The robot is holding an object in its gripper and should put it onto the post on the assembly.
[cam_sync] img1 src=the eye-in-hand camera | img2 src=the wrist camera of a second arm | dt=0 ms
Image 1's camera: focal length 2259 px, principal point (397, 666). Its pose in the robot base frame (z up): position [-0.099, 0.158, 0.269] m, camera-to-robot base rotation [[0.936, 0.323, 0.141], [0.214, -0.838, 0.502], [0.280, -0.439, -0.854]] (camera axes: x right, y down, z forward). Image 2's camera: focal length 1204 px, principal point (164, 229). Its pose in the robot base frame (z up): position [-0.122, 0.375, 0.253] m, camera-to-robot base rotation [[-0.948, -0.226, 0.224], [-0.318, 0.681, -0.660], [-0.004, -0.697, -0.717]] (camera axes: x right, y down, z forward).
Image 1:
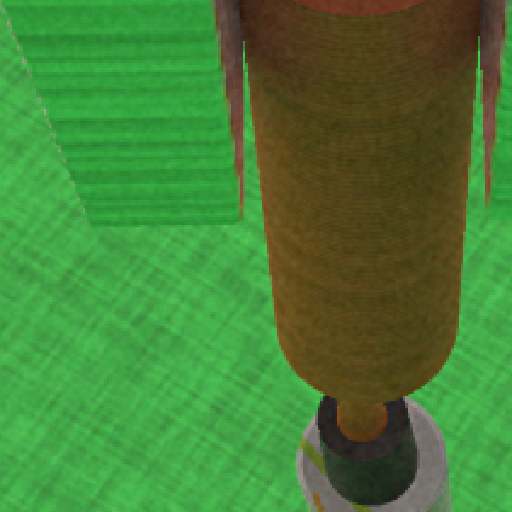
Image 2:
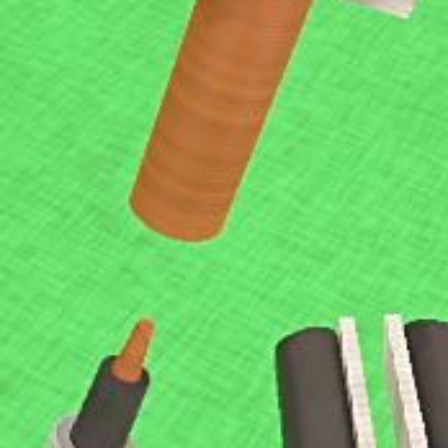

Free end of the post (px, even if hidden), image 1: (355, 385)
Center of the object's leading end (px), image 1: (367, 321)
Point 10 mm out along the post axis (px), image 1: (346, 347)
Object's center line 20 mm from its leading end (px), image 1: (364, 195)
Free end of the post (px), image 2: (146, 323)
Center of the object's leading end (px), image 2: (175, 212)
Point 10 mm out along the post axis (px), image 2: (169, 268)
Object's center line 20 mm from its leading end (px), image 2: (220, 90)
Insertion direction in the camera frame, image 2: [-0.34, 0.82, 0.47]
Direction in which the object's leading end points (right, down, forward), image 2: [-0.28, 0.78, 0.56]
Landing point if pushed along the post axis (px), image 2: (132, 316)
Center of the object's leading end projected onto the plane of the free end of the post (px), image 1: (380, 393)

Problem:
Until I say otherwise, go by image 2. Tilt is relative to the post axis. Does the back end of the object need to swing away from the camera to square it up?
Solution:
Yes

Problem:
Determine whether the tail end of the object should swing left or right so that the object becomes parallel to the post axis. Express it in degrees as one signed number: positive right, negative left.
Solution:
+2
